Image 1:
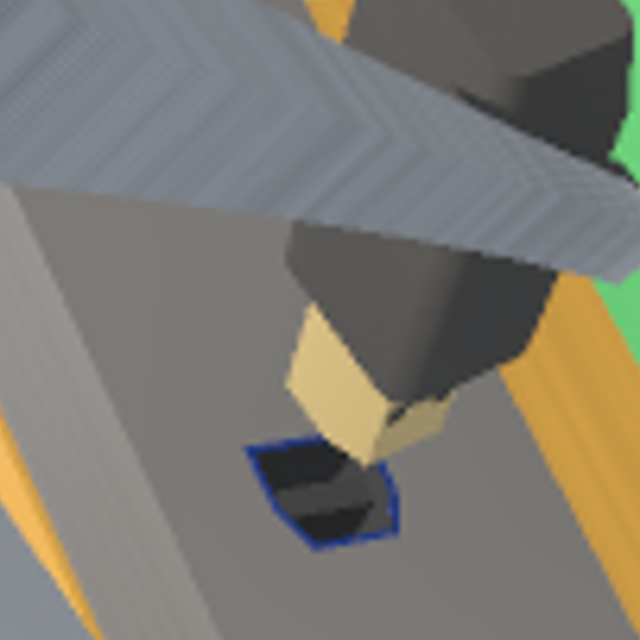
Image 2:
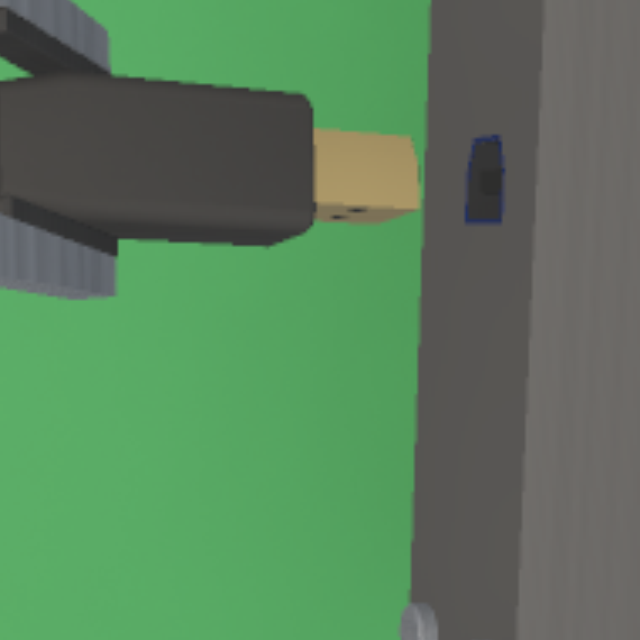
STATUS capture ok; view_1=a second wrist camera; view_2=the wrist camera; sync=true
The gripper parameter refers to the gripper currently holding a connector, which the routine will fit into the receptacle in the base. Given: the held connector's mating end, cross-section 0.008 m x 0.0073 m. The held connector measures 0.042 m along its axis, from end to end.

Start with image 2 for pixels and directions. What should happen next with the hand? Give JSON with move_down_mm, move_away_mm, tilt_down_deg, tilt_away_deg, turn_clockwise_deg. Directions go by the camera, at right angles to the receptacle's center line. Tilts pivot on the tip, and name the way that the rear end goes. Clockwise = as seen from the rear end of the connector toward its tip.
{"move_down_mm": -0.2, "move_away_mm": 0.5, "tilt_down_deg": 2, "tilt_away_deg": 11, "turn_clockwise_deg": 10}

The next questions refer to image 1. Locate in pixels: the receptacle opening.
x=331, y=489

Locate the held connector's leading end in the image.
x=370, y=406

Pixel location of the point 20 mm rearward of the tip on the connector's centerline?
x=433, y=226

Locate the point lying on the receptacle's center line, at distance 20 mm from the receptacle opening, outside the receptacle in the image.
x=439, y=306

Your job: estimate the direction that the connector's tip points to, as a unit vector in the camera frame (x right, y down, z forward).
[-0.28, 0.46, 0.84]

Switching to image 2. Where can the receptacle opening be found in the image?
x=485, y=180

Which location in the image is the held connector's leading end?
x=398, y=180

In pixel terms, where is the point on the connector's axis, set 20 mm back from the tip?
x=212, y=166

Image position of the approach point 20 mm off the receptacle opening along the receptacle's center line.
x=291, y=175

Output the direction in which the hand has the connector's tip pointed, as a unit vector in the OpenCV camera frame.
[0.91, -0.01, 0.42]

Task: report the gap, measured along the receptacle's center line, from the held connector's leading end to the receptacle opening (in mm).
9 mm

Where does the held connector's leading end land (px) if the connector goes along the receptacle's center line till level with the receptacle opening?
x=487, y=182

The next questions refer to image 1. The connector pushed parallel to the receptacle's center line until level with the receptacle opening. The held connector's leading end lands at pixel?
x=322, y=488

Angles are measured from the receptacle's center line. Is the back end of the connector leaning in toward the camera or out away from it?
toward

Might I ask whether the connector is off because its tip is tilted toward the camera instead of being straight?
No
